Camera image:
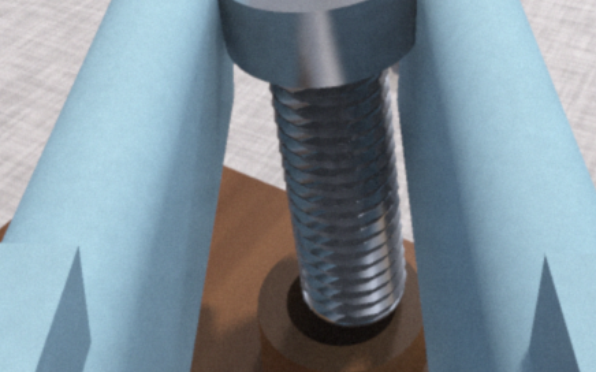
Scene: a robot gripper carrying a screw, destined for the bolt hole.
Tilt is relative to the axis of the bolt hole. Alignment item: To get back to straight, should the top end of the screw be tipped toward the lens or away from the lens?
The top end should be tipped 2° away from the lens.
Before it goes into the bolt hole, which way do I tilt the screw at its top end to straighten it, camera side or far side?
Far side
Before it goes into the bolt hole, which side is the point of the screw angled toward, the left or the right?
It's angled toward the right.
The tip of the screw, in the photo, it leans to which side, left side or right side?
right
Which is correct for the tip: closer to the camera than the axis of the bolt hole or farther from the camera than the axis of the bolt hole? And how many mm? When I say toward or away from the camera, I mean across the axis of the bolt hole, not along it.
farther, 1.1 mm
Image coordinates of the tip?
(354, 286)
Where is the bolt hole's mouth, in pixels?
(341, 299)
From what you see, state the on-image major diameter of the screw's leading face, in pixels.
101 px
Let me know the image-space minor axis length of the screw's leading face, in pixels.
81 px
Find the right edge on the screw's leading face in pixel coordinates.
(404, 282)
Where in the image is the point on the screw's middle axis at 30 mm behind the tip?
(321, 21)
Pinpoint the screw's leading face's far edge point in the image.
(352, 247)
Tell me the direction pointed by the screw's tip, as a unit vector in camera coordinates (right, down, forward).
[0.10, 0.87, 0.49]
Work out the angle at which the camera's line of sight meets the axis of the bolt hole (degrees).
42°
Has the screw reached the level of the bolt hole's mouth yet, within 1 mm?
yes
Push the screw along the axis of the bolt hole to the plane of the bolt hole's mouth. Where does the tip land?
(354, 289)
